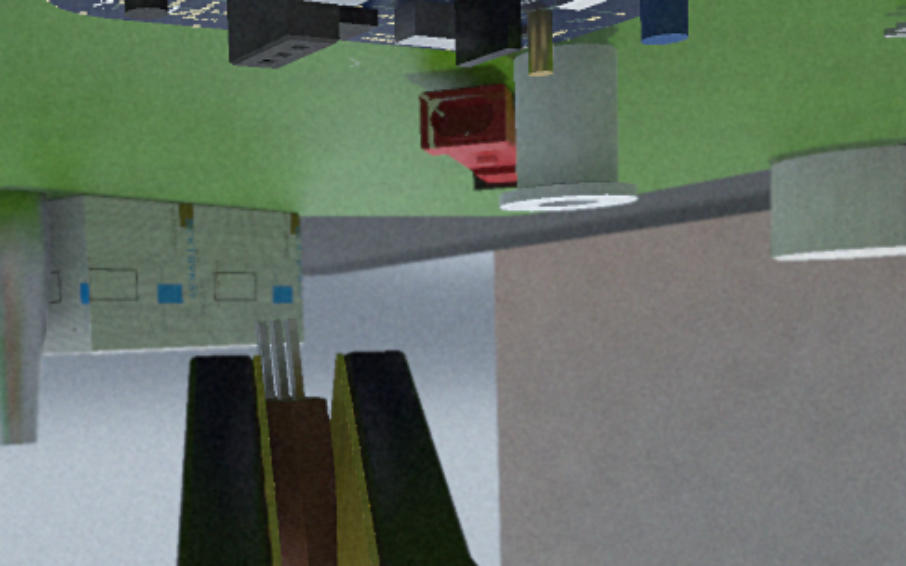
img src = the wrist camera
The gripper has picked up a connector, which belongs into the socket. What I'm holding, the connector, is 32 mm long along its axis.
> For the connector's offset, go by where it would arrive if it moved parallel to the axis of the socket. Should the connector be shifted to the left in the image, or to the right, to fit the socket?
It should be shifted to the right.
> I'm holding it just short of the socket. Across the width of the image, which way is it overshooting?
To the left.
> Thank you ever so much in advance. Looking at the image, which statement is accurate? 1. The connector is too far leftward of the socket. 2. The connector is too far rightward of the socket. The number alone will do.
1
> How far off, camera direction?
4.7 mm too close to the camera.
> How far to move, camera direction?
4.7 mm away from the camera.
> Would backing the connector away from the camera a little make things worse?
No
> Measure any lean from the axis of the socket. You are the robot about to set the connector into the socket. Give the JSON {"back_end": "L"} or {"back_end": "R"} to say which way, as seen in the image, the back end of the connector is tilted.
{"back_end": "R"}
